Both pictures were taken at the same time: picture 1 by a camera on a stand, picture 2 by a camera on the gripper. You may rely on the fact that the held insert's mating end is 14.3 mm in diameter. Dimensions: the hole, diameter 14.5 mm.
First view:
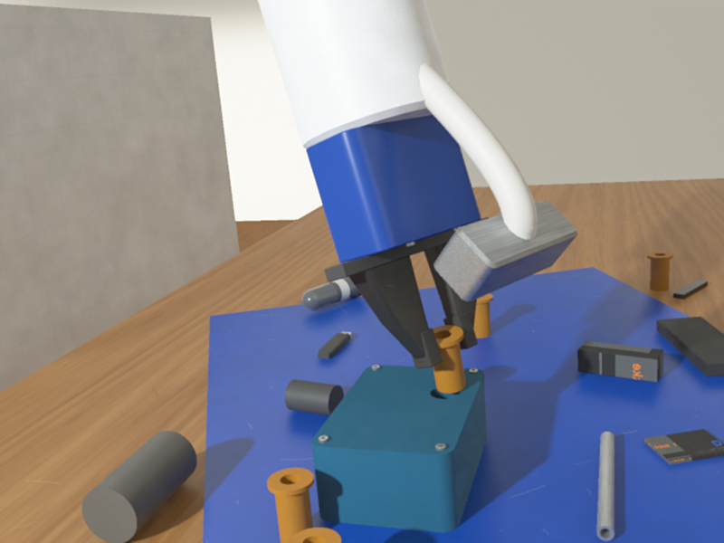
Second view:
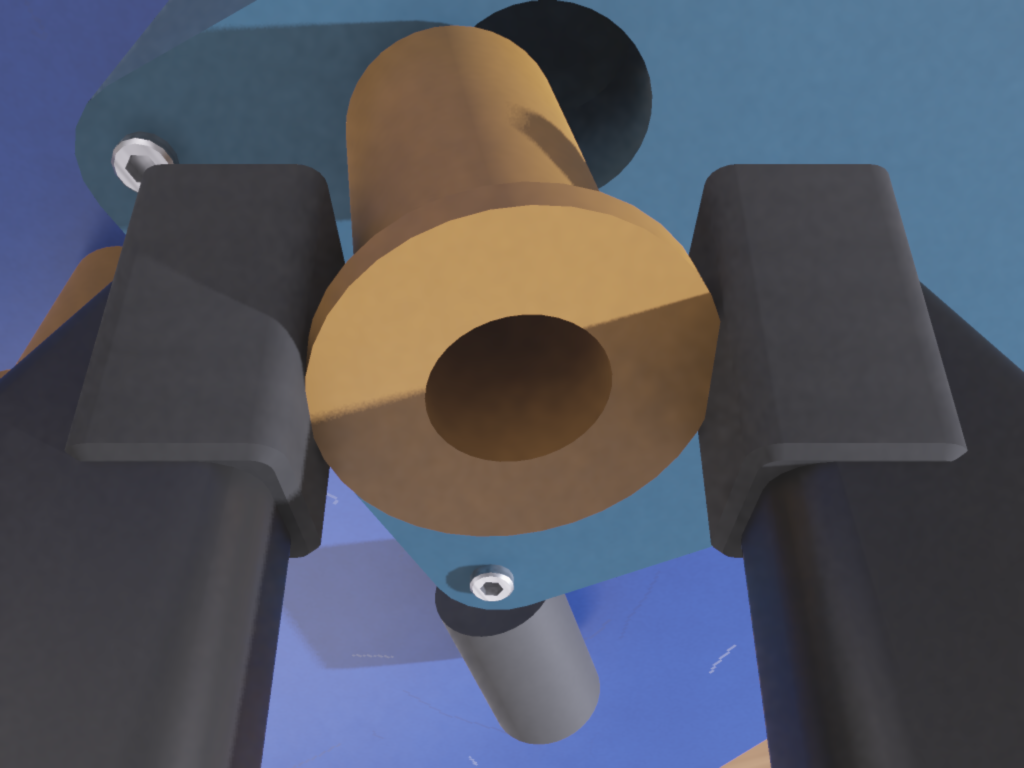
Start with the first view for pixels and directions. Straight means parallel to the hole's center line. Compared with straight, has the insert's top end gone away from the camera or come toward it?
Toward

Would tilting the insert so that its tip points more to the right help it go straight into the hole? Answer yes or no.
no

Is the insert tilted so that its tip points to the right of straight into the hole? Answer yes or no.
yes

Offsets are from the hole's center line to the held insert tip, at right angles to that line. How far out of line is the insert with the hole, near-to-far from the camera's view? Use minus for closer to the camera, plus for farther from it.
+5.5 mm

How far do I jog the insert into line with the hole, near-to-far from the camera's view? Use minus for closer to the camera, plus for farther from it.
-5.5 mm

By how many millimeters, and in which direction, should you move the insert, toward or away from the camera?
5.5 mm toward the camera

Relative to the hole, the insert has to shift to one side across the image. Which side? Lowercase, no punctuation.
left
